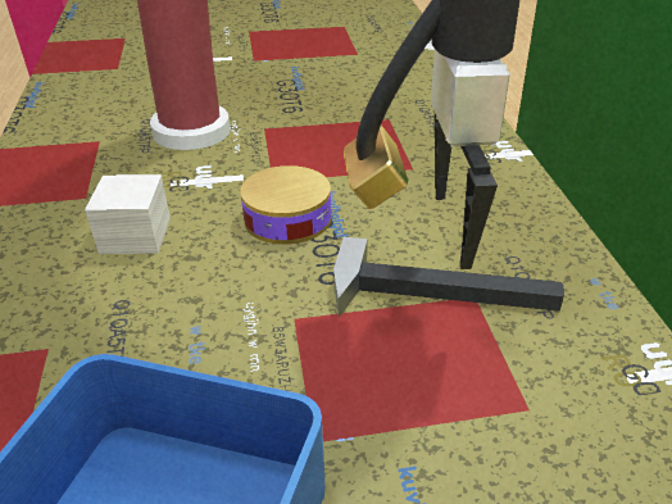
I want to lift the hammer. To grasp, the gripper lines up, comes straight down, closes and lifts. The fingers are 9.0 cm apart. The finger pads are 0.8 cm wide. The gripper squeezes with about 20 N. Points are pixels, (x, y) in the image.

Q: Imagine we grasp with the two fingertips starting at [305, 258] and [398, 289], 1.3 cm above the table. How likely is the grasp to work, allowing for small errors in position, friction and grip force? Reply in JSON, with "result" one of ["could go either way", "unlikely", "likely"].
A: {"result": "likely"}
